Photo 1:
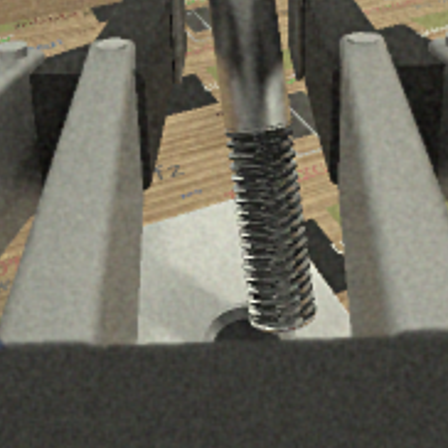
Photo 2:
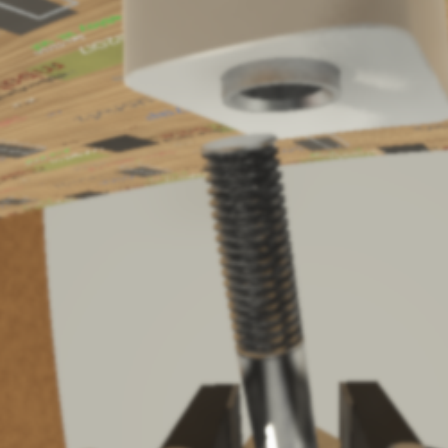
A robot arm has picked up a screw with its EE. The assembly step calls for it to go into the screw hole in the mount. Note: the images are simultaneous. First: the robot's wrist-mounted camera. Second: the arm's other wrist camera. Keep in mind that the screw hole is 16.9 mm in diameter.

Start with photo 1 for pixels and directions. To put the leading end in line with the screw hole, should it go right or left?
Left
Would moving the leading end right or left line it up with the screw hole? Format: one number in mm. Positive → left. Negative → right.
9.0
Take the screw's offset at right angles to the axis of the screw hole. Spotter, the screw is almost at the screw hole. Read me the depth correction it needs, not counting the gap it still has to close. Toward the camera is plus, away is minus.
-2.3 mm
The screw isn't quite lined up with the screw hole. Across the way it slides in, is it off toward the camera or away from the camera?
toward
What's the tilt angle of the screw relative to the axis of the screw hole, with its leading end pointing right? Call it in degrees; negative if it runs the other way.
4.1
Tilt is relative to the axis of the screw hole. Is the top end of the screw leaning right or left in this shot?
Left.
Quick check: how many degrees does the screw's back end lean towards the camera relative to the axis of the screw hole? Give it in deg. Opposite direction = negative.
-21.3
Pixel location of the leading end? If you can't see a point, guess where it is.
(283, 317)
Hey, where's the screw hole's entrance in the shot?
(246, 340)
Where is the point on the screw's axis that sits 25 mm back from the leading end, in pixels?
(269, 211)
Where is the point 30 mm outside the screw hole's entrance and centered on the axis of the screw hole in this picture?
(239, 240)
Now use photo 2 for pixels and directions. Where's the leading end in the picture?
(238, 140)
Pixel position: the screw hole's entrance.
(281, 98)
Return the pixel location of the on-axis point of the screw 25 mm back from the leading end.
(256, 256)
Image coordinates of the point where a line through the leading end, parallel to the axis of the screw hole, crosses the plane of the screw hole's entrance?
(236, 98)
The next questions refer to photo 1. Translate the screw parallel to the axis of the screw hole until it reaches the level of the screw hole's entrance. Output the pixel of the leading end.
(284, 345)
